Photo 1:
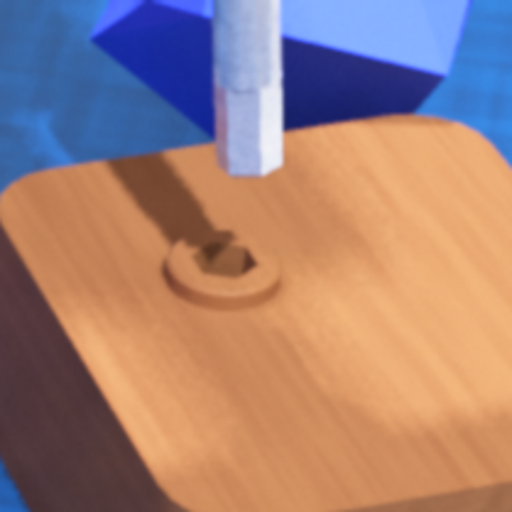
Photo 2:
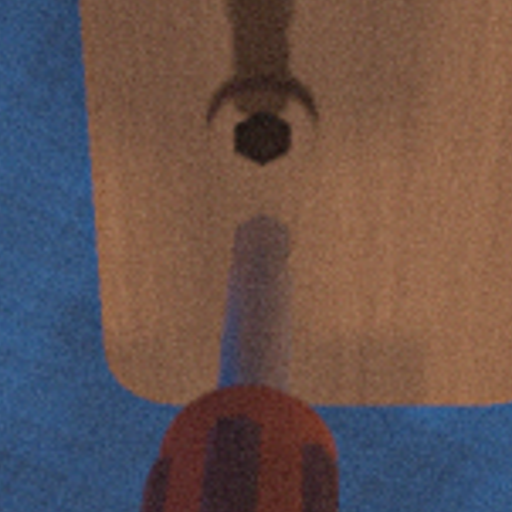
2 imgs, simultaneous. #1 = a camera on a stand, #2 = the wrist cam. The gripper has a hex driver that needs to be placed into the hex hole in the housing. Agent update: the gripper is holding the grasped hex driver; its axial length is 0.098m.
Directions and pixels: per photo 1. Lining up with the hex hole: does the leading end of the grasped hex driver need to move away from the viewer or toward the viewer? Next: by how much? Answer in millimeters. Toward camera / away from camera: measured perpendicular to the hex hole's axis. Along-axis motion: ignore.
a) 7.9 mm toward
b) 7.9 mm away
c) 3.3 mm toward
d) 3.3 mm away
d
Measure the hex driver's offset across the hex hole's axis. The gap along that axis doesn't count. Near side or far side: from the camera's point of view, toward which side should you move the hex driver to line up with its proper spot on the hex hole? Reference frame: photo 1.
Far side
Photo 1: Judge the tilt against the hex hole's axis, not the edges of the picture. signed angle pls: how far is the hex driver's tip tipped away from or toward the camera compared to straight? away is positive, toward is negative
-11°
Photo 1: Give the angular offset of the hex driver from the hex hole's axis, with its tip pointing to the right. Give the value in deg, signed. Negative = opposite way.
8
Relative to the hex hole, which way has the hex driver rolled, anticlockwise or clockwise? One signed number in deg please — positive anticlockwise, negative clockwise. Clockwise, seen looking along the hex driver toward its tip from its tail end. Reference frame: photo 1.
0
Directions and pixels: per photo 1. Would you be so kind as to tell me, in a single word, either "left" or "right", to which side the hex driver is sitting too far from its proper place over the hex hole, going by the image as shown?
right
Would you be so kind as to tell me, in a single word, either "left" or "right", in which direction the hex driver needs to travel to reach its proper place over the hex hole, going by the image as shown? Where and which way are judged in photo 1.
left
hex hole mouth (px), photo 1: [224, 260]
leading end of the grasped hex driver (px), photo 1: [249, 168]
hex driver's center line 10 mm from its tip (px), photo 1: [247, 78]
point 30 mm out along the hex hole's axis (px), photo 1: [253, 19]
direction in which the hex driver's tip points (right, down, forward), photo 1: [0.12, 0.86, 0.49]
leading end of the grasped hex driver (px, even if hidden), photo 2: [262, 240]
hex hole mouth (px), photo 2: [262, 138]
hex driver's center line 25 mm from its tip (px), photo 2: [255, 343]
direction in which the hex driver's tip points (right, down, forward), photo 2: [0.04, -0.60, 0.80]
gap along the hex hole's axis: 14.1 mm
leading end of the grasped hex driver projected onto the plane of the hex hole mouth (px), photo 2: [260, 166]
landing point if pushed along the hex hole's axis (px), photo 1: [235, 278]
